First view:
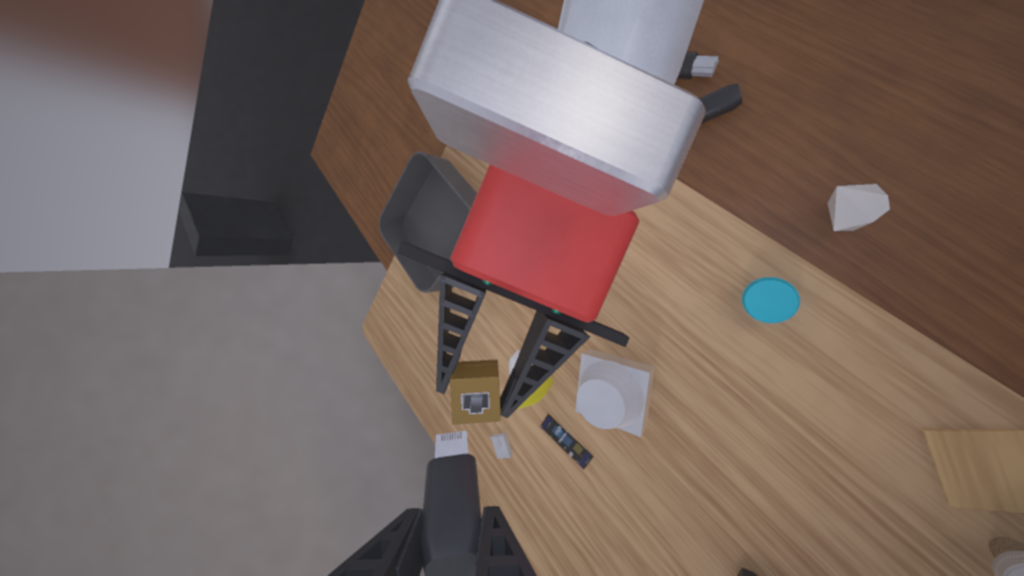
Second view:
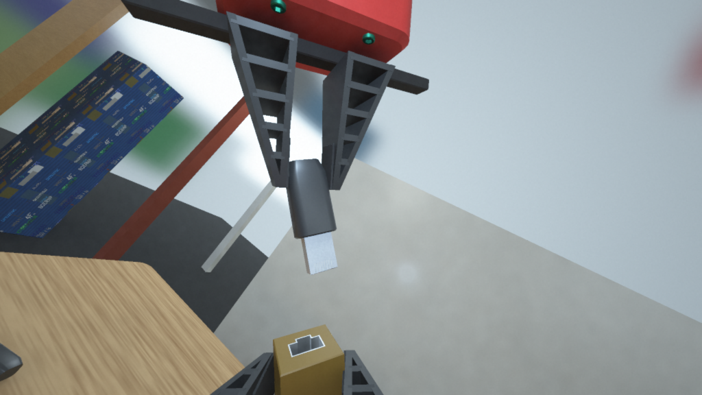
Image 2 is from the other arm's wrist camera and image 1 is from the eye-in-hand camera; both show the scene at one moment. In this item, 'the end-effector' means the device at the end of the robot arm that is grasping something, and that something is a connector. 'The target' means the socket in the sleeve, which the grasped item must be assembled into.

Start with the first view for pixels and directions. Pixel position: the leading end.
(452, 439)
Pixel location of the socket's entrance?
(475, 401)
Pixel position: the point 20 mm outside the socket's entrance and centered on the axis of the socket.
(473, 424)
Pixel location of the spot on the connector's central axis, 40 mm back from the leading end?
(452, 544)
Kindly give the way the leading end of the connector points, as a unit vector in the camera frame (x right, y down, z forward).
[-0.18, -0.26, 0.95]
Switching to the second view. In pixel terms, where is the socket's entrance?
(306, 345)
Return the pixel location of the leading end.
(322, 270)
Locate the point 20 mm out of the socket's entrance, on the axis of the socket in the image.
(304, 294)
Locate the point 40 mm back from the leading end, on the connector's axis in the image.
(305, 178)
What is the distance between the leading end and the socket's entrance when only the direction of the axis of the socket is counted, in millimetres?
28.0 mm
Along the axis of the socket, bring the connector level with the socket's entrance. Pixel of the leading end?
(325, 338)
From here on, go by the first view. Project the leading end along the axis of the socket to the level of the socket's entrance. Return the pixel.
(458, 404)
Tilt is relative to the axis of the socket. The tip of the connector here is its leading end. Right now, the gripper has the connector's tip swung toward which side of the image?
Left
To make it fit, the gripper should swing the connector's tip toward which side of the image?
Right
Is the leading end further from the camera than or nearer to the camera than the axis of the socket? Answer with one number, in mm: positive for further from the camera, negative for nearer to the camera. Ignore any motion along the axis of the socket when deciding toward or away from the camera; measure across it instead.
2.3
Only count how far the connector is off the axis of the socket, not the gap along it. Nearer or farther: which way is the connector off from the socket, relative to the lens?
Farther
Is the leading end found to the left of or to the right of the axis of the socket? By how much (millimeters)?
left, 7.8 mm
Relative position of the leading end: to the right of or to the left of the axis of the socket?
left
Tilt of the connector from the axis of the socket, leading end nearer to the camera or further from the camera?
nearer
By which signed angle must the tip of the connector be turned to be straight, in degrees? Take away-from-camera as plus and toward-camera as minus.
+8°
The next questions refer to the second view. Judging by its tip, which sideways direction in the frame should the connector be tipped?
Left
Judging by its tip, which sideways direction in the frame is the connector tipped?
Right
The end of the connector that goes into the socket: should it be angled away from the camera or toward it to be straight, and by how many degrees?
Away from the camera, 7°
